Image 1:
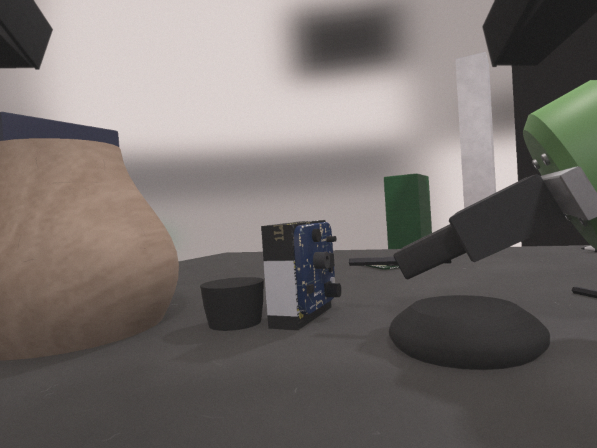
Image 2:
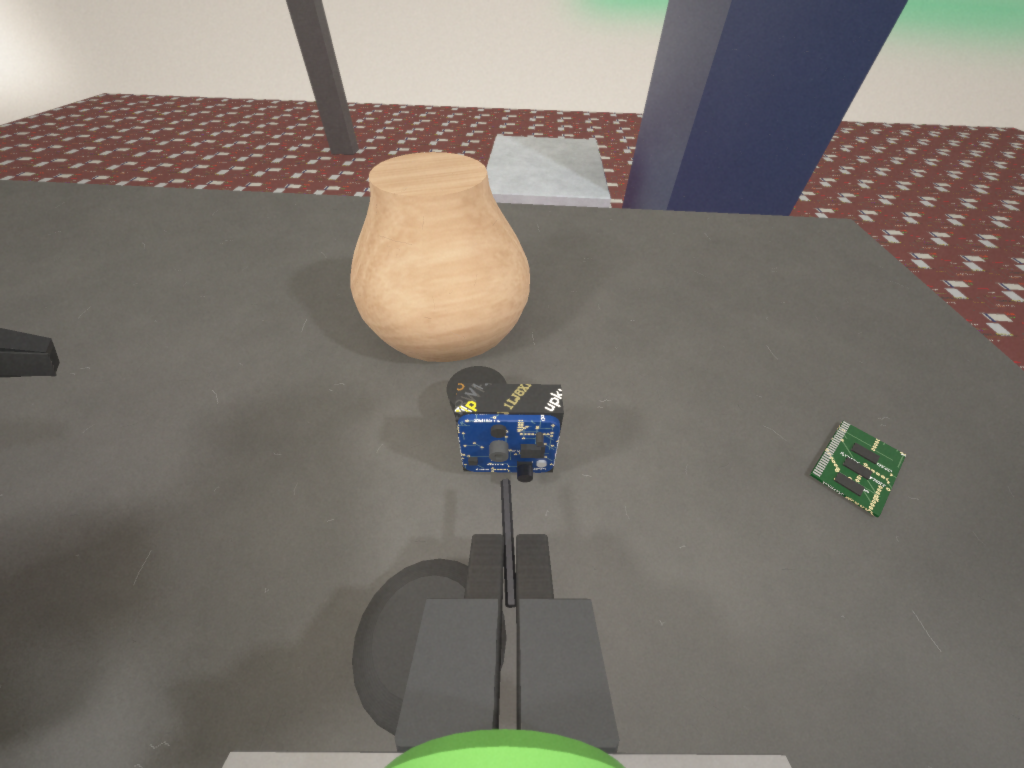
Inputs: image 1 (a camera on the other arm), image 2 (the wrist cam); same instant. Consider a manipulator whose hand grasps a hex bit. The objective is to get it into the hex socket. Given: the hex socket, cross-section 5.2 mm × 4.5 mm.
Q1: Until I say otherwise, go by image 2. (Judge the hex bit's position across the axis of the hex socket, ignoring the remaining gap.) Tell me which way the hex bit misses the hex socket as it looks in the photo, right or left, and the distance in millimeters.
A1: Right, 3.4 millimeters
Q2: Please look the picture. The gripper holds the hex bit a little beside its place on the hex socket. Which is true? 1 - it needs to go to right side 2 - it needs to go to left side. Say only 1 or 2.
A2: 2
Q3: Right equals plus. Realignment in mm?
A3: -3.4 mm
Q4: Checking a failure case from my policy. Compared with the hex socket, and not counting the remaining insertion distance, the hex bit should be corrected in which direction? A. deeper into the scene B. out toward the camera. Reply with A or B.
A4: B
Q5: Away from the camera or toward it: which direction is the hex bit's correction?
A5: Toward the camera.
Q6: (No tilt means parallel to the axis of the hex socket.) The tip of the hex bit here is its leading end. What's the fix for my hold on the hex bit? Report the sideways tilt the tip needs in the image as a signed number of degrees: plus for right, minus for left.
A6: 3°
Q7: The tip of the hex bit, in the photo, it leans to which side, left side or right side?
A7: left
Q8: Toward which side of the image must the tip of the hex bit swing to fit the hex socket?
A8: Right
